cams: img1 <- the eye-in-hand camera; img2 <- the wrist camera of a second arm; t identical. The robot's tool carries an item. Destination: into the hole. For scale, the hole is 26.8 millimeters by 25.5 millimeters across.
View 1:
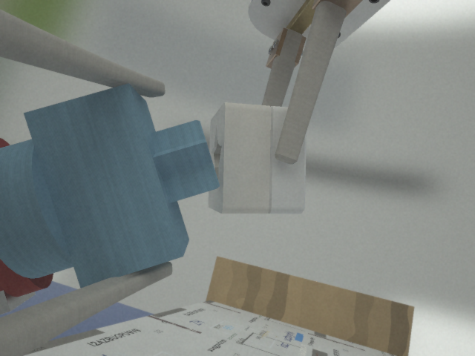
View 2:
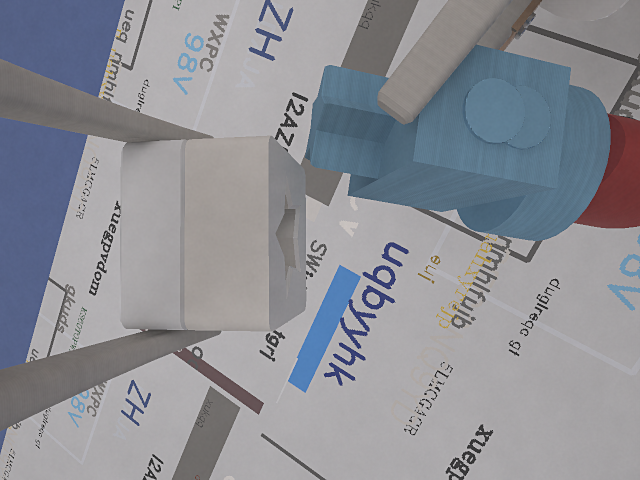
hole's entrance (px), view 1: (215, 160)
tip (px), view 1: (210, 156)
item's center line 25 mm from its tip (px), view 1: (141, 177)
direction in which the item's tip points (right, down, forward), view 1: [0.95, -0.29, 0.06]
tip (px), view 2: (314, 119)
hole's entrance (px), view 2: (290, 236)
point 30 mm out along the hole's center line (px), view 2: (411, 235)
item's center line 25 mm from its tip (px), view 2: (406, 138)
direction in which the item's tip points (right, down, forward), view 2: [-0.97, -0.15, -0.17]
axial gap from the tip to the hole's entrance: 6.3 mm
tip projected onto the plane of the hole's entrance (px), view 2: (290, 120)
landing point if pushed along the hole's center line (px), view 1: (228, 157)

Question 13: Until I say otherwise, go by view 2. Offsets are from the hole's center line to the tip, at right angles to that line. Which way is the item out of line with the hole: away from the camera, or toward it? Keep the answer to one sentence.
It is out of line away from the camera.

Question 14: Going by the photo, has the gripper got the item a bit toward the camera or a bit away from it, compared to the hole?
A bit away from the camera, 5.9 mm.

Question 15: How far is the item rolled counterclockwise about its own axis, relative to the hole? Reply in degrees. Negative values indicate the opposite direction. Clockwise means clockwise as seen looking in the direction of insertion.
-1

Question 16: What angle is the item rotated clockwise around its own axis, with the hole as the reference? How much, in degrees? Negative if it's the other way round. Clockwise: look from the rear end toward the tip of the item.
1

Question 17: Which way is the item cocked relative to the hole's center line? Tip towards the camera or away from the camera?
towards

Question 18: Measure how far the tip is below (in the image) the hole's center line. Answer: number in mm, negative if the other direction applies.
-29.4

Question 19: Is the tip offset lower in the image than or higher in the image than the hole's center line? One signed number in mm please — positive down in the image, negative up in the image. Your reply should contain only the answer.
-29.4

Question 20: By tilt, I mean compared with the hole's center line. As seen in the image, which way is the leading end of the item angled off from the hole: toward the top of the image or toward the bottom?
top

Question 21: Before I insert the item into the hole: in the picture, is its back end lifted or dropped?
Dropped
